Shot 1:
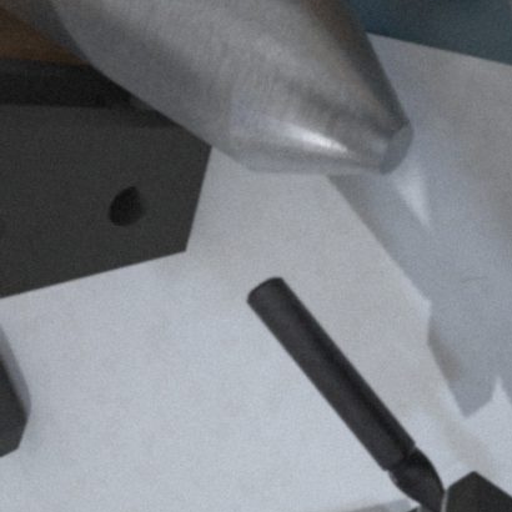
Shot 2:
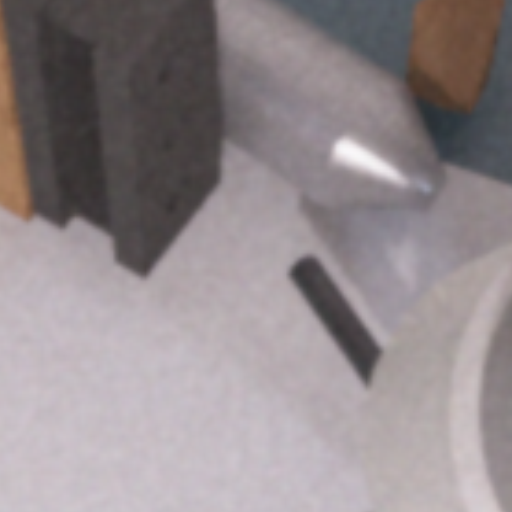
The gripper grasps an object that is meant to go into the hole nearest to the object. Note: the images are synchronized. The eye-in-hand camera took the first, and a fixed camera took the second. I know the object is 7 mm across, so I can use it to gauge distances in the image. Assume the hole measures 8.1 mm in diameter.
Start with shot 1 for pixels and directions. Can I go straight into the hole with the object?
No. Tilt the object's back end 21° up in the image and 14° towards the camera, pivoting on its leading end. Shift the object 0.6 mm up in the image and 0.9 mm away from the camera. Then guide it straight in.
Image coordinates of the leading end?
[261, 286]
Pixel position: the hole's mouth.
[129, 206]
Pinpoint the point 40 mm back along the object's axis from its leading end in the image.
[412, 471]
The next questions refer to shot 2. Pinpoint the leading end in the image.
[300, 264]
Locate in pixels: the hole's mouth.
[178, 195]
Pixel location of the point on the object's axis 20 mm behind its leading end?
[354, 341]
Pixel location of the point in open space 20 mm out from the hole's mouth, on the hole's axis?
[261, 243]
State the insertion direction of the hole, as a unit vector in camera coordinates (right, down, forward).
[-0.82, -0.51, 0.26]
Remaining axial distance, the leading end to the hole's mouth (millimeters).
29.5 mm
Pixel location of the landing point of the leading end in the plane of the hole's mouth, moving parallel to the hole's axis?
[178, 192]
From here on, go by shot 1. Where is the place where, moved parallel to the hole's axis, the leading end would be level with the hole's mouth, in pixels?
[124, 207]
